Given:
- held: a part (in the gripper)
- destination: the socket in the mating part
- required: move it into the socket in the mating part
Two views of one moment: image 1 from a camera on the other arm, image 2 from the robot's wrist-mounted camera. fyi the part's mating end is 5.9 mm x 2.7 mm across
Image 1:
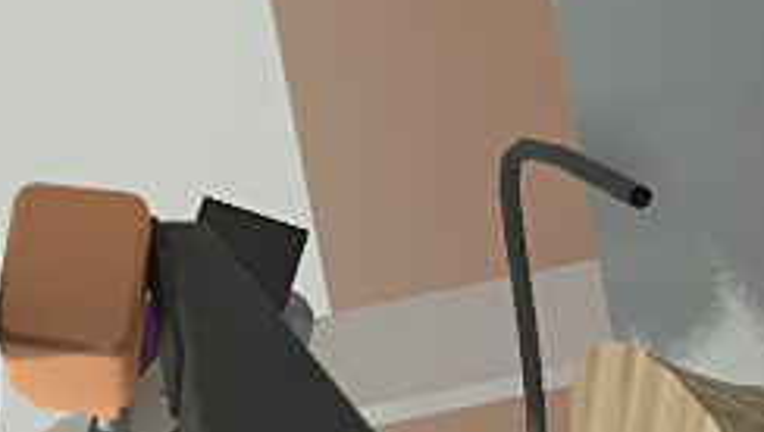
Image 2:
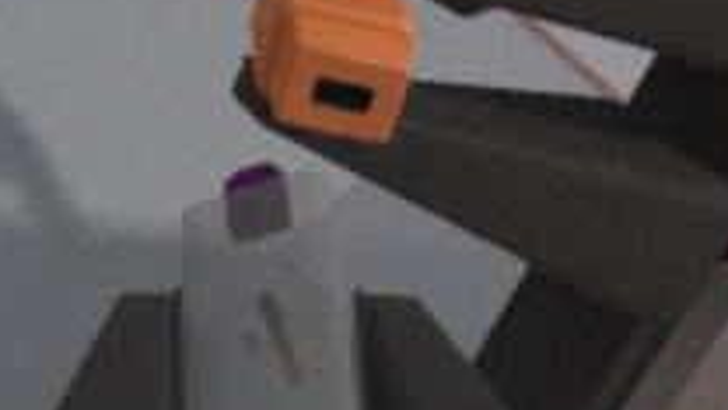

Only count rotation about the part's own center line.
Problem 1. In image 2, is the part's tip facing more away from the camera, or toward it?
away
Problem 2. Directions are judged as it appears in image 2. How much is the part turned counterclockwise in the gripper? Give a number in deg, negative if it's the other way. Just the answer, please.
20
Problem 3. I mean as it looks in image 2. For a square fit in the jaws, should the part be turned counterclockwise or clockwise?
clockwise
